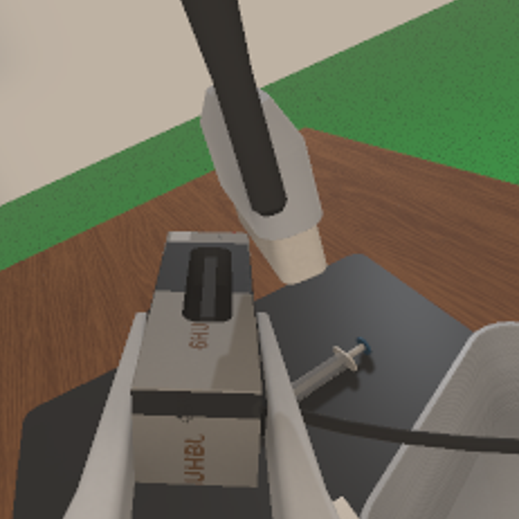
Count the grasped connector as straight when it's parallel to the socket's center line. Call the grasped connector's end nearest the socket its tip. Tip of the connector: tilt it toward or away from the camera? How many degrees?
Toward, 8°
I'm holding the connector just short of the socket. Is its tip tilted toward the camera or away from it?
Away from the camera.
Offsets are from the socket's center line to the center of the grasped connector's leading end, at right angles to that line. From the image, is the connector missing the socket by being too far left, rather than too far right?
No
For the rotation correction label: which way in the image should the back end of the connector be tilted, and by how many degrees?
Right, 17°
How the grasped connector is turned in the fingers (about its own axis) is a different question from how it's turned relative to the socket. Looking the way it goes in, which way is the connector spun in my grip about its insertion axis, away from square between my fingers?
Counterclockwise
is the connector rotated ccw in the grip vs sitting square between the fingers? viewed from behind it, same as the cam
yes
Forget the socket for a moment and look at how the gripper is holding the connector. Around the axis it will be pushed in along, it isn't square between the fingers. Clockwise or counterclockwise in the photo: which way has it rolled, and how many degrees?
counterclockwise, 14 degrees
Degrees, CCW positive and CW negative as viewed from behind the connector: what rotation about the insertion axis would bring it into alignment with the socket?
-15°
